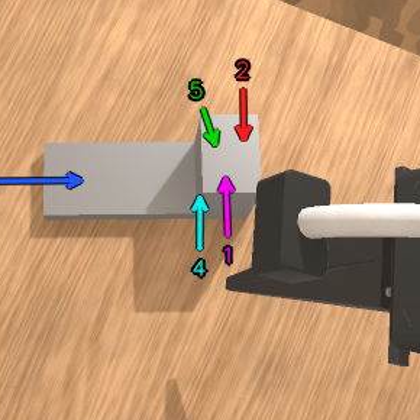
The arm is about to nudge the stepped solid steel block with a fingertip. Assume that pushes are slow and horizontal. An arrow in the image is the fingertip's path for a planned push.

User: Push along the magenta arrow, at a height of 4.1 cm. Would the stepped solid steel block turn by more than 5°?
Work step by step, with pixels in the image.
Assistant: The push goes from (227, 235) to (225, 179).
In the image, it goes mostly up.
The center of mass is at (184, 173). Projected to the push's height, it's at (185, 164).
The push's line passes right of the center of mass.
Pushing up, right of the center of mass, turns it counterclockwise.
Answer: Yes
